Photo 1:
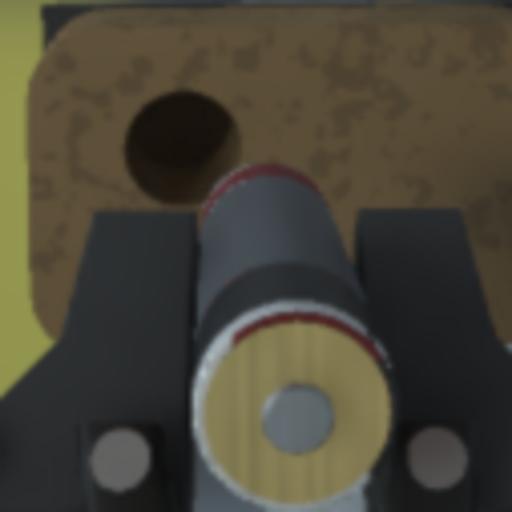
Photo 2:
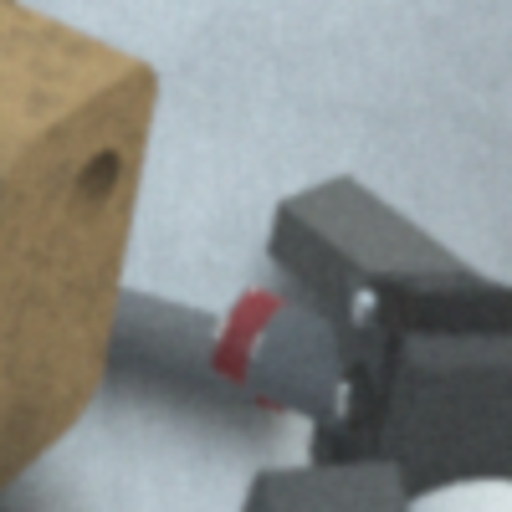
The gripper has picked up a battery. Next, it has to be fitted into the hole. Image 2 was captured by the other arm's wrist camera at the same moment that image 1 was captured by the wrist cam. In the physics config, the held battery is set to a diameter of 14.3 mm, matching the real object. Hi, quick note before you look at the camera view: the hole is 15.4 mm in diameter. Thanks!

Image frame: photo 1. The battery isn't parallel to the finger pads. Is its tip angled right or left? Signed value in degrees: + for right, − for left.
-3
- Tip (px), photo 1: x=266, y=227
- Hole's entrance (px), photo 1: x=183, y=148
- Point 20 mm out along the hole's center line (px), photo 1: x=186, y=182
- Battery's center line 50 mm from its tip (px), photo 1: x=297, y=413
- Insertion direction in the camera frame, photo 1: [-0.09, -0.06, 0.99]
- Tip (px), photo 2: x=232, y=328
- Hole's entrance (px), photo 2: x=91, y=192
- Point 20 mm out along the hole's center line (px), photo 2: x=199, y=248
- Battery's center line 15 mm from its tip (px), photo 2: x=318, y=369
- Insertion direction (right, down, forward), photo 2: [-0.76, -0.41, 0.50]
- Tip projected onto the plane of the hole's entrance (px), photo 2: x=73, y=243
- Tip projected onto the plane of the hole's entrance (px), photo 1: x=247, y=169
